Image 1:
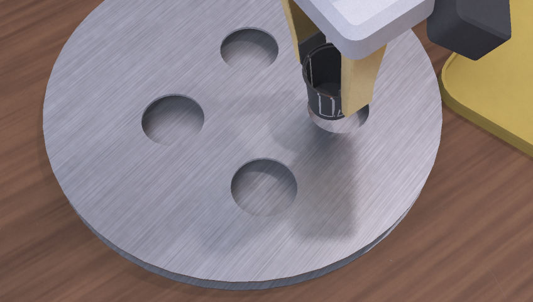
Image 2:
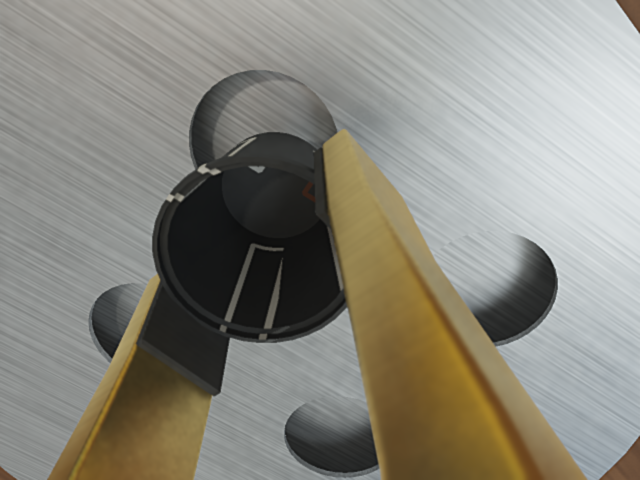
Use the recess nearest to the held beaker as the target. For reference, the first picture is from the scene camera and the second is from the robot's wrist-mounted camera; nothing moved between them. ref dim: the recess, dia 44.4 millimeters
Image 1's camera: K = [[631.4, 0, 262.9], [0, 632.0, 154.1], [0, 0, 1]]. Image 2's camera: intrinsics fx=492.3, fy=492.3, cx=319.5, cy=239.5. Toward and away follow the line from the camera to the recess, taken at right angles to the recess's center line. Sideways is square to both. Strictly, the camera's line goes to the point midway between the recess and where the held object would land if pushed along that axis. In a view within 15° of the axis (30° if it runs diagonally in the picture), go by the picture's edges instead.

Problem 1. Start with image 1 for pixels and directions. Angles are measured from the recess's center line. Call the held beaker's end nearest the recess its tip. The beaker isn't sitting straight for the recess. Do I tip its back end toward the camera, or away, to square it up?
Away

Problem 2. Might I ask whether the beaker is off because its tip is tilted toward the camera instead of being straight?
No

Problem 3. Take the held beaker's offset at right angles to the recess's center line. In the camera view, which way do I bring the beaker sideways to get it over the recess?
To the right

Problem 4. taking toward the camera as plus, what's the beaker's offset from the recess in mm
+6.5 mm

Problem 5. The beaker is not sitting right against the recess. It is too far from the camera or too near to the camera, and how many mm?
Too near to the camera, by 6.5 mm.

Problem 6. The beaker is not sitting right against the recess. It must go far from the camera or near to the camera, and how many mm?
Far from the camera, by 6.5 mm.
